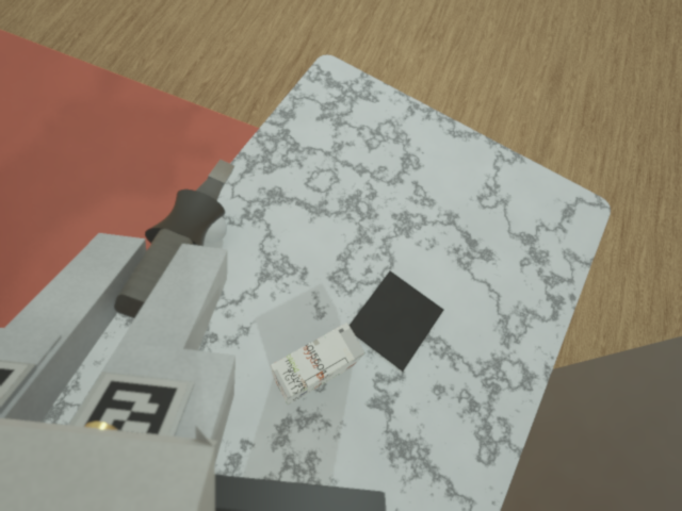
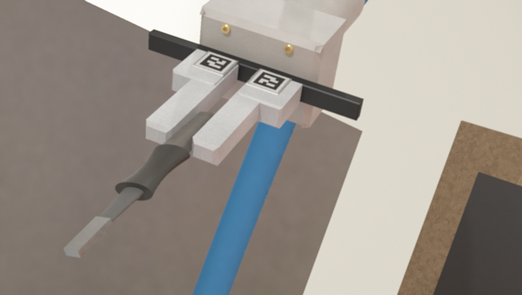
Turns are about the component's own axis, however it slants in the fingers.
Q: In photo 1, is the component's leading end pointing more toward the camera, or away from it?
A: Away

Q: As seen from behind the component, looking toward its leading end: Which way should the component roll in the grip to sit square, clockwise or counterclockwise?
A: Counterclockwise

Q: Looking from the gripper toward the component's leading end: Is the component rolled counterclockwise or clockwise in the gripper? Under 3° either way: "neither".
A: Clockwise

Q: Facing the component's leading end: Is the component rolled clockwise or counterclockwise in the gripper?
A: Counterclockwise

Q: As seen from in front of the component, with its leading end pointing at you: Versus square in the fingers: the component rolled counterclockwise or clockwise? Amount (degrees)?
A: Counterclockwise, 18.3°

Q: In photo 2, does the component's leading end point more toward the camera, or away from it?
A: Toward
